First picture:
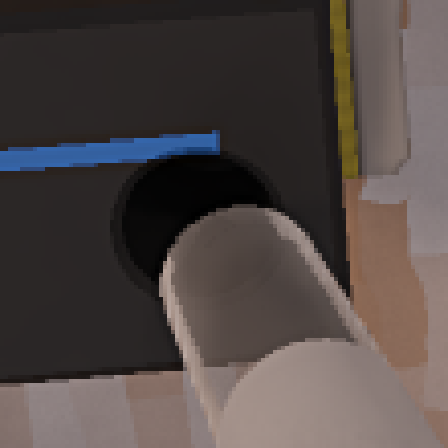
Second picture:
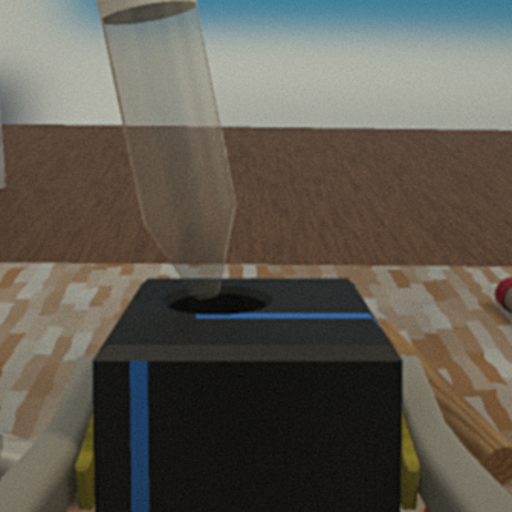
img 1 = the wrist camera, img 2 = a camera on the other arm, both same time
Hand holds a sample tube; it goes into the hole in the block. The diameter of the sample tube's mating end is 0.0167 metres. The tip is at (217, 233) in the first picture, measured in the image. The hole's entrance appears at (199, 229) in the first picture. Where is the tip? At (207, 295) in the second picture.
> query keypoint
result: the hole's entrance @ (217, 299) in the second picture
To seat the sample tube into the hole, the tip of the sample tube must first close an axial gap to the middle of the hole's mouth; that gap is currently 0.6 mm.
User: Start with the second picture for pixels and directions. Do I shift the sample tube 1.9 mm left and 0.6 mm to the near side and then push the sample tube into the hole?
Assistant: Not yet. That move goes the wrong way. Tilt the sample tube's rear end 11 degrees right, pivoting on its tip. Shift the sample tube 1.9 mm right and 0.6 mm to the near side. Then push it straight in.

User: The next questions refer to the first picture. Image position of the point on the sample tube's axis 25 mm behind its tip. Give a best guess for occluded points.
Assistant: (259, 318)

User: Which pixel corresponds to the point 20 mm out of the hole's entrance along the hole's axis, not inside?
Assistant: (192, 299)

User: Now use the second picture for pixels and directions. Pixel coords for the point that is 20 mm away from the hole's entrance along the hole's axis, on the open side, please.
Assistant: (217, 186)

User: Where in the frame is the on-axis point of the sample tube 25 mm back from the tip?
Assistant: (178, 157)

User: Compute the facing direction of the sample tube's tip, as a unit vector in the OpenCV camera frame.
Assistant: [0.19, 0.98, 0.07]

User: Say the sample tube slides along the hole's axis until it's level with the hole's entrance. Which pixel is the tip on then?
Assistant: (207, 298)

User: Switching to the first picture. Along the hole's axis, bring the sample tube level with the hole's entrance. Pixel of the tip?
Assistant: (217, 232)

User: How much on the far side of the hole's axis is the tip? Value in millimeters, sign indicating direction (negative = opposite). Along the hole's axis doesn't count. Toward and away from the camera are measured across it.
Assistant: 0.1
